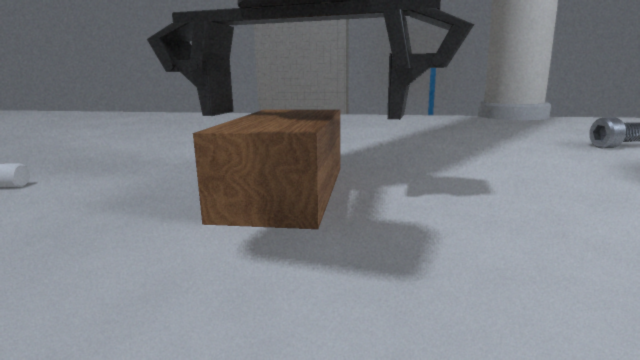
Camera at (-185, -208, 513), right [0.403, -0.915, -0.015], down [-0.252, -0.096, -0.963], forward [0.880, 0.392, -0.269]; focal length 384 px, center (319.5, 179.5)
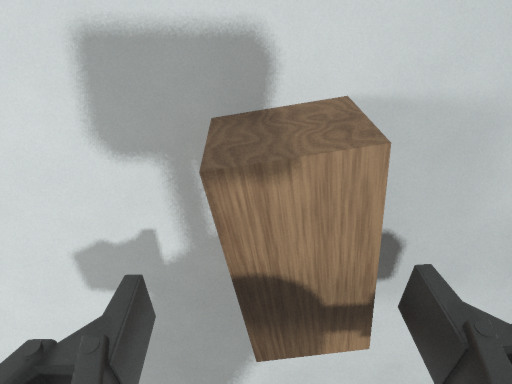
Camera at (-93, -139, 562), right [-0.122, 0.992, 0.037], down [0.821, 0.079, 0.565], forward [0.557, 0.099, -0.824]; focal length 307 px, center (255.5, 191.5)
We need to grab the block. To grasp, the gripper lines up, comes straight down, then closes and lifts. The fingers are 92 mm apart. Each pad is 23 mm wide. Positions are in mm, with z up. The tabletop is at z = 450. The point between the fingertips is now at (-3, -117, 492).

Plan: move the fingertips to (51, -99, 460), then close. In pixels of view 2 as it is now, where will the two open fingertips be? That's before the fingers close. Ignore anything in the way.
(204, 310) and (372, 304)

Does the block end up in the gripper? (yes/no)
yes

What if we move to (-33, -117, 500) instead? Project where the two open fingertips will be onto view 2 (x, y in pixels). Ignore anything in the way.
(134, 253) and (458, 242)

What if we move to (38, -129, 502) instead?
(119, 381) and (348, 371)

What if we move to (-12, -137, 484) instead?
(97, 258) and (353, 249)

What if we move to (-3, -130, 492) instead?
(113, 294) and (372, 285)

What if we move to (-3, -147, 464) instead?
(94, 236) and (311, 229)

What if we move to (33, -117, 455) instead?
(172, 279) and (347, 272)
